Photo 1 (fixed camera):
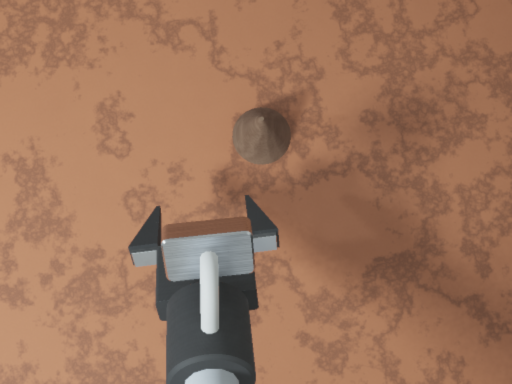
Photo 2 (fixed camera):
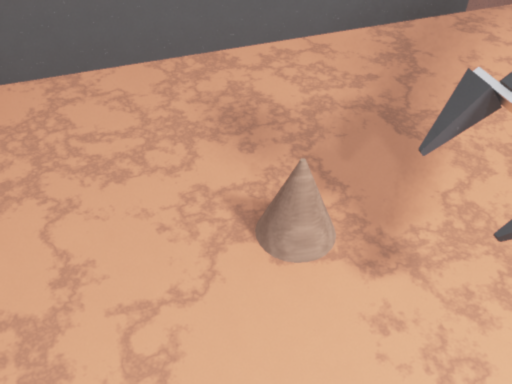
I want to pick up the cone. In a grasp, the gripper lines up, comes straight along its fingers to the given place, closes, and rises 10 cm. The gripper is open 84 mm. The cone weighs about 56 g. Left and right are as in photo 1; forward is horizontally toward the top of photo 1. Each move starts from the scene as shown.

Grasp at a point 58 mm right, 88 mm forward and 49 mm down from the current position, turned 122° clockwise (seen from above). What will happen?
It's held firmly, and lifts cleanly.

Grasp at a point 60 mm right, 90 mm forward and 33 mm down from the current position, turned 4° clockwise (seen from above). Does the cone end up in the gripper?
Yes

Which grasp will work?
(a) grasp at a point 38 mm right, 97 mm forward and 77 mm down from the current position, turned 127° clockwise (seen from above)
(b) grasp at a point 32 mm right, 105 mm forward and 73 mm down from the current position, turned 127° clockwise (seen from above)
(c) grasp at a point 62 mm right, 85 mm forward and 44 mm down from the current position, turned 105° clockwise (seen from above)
(c)

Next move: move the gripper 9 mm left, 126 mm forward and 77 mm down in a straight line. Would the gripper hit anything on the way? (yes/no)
yes

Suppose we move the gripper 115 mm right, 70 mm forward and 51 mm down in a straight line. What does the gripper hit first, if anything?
Nothing

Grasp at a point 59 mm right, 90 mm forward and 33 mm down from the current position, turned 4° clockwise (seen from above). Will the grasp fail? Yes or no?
No

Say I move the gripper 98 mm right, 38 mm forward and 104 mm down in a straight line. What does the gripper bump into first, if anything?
The table
